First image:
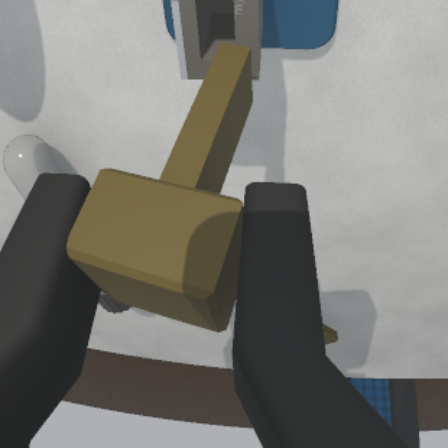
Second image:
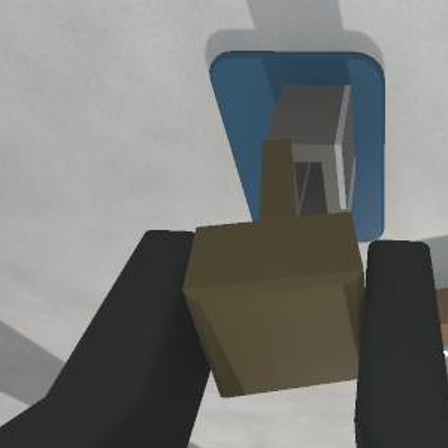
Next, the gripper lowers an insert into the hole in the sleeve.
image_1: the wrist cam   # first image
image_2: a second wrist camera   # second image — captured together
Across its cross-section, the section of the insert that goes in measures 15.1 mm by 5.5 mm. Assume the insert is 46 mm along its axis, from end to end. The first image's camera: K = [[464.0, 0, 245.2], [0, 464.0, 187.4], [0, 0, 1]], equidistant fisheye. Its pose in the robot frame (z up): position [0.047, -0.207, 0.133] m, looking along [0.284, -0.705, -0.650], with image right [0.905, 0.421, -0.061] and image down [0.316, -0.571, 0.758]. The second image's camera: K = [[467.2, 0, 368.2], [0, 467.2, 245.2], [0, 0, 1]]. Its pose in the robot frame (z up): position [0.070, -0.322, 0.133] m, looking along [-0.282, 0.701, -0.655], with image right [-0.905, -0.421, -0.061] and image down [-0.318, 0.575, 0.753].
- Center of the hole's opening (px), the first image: (215, 24)
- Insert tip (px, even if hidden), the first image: (239, 70)
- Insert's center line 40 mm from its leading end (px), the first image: (163, 263)
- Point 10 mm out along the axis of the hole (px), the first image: (209, 53)
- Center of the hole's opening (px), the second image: (309, 191)
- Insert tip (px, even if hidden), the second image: (281, 171)
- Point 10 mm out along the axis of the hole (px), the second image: (302, 223)
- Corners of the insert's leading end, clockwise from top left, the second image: (267, 142), (286, 141), (294, 198), (276, 200)
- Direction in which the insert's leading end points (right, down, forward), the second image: [-0.16, -0.61, 0.78]
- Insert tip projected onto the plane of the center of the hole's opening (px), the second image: (284, 161)
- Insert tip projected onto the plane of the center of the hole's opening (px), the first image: (240, 61)
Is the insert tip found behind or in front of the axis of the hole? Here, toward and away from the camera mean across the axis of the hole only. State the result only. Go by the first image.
Behind
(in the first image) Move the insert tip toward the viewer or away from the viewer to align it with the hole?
Toward
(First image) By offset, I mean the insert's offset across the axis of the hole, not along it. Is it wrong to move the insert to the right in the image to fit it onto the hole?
Yes
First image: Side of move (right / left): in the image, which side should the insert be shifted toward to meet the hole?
Left
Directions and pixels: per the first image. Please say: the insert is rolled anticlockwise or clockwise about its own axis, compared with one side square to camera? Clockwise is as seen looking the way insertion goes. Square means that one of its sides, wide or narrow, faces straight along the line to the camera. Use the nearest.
Anticlockwise
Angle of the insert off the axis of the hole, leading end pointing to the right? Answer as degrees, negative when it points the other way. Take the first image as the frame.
11
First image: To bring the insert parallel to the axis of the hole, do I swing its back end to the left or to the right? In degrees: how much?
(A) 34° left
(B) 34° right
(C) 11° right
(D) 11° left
C
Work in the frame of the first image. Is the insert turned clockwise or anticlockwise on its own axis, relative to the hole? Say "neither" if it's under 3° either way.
neither
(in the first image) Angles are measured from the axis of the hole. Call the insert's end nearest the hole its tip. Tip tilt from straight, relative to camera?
13° toward the camera.
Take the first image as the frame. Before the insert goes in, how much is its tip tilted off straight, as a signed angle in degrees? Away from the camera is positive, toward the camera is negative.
-13°
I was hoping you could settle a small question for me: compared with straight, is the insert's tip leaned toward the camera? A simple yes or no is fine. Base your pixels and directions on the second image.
No
